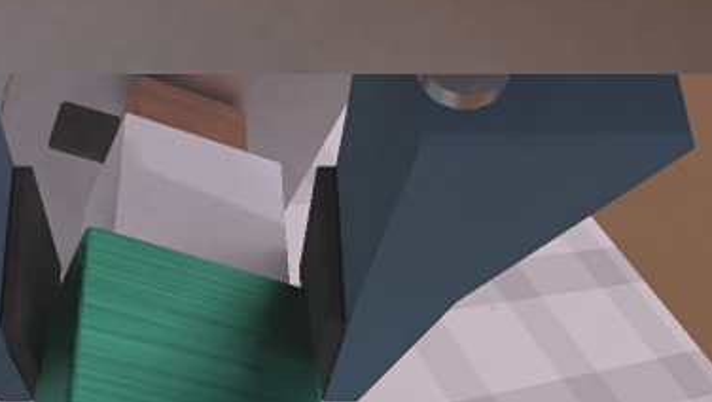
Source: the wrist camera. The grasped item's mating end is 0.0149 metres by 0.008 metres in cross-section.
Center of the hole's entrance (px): (109, 140)
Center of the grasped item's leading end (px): (183, 115)
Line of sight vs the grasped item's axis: 37°
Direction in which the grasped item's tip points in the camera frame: [0.00, -0.74, 0.68]
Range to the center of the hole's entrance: 13.8 cm
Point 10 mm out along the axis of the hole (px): (104, 189)
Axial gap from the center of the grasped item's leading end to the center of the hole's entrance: 1.3 mm
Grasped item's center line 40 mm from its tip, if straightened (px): (176, 353)
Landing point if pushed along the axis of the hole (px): (183, 109)
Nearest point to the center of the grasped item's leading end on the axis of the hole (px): (108, 146)

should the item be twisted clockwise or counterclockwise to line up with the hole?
counterclockwise

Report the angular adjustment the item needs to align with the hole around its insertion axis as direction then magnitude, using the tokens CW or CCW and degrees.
CCW 2

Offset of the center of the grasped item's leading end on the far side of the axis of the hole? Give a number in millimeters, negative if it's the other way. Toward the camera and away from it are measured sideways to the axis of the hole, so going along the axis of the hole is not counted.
-6.0

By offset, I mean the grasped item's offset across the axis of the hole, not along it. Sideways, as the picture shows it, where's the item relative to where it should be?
Too far right

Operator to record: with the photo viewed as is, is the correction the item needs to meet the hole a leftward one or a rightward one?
Leftward

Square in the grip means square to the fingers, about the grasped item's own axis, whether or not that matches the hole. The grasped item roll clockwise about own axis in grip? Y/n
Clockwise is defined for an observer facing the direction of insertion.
Yes

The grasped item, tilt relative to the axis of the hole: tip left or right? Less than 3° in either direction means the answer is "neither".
neither

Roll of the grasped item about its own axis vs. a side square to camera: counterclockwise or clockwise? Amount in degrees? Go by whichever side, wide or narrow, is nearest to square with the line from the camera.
Clockwise, 20°
